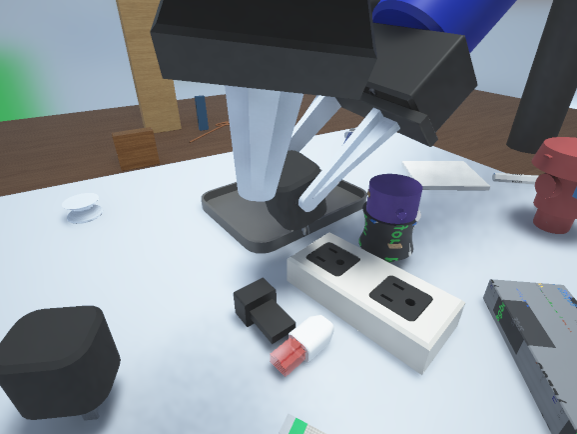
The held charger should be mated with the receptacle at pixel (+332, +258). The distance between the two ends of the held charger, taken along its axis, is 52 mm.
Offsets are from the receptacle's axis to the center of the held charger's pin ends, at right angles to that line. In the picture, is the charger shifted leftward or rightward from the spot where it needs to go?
It's shifted leftward.
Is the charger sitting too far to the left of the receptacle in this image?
Yes
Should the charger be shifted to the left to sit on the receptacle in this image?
No
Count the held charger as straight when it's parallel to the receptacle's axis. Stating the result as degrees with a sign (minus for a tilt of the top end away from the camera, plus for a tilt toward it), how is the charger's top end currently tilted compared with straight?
+12°
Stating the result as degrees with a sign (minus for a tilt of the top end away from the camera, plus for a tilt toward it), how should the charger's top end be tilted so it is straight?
-12°
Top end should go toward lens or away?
away
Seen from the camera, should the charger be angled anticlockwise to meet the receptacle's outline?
Yes
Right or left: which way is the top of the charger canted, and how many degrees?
Left, 10 degrees
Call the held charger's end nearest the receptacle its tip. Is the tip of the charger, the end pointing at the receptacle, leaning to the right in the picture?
Yes
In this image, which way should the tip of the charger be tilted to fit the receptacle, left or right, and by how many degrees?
Left, 10 degrees
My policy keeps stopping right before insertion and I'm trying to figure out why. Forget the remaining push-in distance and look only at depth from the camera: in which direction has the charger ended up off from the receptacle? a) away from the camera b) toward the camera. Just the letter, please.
a
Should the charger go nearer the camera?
Yes
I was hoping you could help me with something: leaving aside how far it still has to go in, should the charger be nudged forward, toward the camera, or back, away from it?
forward
